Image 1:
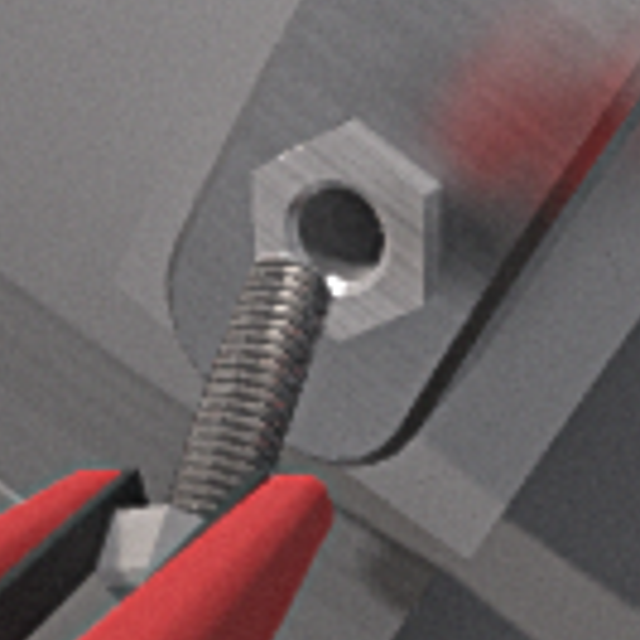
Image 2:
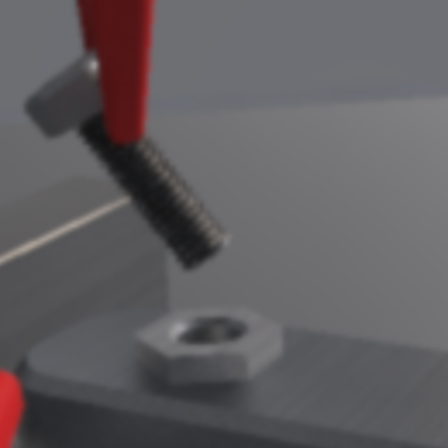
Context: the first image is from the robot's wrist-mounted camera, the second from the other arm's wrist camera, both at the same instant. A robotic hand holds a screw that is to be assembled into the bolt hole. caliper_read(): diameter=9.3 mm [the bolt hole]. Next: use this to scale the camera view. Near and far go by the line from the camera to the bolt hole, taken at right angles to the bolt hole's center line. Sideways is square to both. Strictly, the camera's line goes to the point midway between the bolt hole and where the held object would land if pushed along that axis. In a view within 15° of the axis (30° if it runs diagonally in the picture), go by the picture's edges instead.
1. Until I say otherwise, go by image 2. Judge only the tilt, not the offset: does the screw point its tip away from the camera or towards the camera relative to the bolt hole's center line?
Away
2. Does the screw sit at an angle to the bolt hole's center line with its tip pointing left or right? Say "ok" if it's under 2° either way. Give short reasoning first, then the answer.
Tip at x=206, y=253
30 mm back along its center line: x=69, y=79
If it were straight, that would be at x=199, y=36
The difference has a component of 131.2 px left
At about 7.72 px/mm, that's 131.2 / 7.72 = 17.0 mm
Its rear end leans asin(17.0 / 30) = 35° that way, so its tip points right
=> Right
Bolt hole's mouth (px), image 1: x=336, y=237
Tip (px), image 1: x=293, y=279
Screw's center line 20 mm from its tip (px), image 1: x=220, y=486
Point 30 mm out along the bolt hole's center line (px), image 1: x=170, y=359
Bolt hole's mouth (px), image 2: x=208, y=330
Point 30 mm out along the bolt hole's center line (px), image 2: x=201, y=120
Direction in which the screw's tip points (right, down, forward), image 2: [0.56, 0.78, 0.26]
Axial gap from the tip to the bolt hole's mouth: 11.6 mm
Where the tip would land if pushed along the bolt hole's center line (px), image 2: x=209, y=333
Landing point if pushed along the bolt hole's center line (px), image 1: x=349, y=238
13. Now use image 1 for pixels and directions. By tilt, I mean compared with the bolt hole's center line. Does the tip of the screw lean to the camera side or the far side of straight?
It leans to the camera side, by 21°.
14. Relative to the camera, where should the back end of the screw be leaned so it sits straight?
Toward the camera
